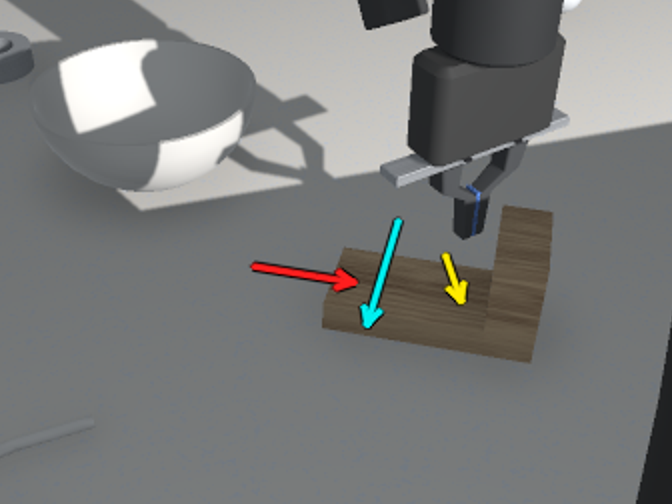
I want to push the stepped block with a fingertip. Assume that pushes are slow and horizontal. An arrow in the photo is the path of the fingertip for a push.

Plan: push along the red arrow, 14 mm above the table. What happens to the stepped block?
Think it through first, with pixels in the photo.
The push goes from (254, 266) to (353, 282).
In the photo, it goes mostly right.
The center of mass is at (464, 291). Projected to the push's height, it's at (463, 299).
The push's line passes through the center of mass.
Pushing right, through the center of mass, slides it with almost no turn.
Answer: It slides along with almost no turn.
